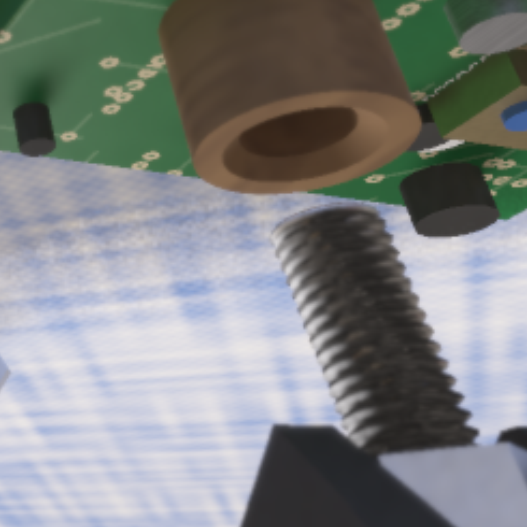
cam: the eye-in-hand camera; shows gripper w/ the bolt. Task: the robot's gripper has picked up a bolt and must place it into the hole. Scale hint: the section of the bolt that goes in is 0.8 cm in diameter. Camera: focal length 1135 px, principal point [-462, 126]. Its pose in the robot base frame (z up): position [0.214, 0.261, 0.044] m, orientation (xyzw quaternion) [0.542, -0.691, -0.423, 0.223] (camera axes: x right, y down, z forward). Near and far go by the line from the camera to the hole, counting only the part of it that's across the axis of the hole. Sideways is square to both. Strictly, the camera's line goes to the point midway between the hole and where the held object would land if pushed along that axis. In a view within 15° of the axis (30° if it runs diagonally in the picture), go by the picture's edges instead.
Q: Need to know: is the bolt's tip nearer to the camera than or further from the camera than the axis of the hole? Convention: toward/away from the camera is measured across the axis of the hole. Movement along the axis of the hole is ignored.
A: Nearer
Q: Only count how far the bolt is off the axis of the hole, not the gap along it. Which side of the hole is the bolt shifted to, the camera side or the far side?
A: The camera side, 7.0 mm.
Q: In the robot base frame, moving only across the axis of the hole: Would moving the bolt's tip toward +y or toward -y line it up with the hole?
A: -y
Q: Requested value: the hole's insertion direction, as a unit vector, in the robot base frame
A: [0.03, 0.07, -1.00]
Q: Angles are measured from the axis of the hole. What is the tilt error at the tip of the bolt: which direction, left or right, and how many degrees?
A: Left, 3°
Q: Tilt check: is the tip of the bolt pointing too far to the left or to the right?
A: left
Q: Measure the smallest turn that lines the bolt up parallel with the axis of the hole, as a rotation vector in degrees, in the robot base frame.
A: [-4, 1, 0]
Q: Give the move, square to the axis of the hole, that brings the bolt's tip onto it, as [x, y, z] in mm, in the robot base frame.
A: [-6.6, -2.5, -0.4]
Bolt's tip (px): [323, 224]
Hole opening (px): [302, 146]
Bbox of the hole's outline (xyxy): [243, 118, 364, 172]
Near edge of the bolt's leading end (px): [317, 205]
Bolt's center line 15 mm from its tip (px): [398, 404]
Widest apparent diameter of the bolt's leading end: 112 px
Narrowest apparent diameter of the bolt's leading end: 39 px
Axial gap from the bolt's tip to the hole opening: 11.1 mm
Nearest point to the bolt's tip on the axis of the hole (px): [340, 257]
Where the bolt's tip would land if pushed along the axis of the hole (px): [285, 109]
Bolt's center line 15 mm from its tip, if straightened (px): [383, 404]
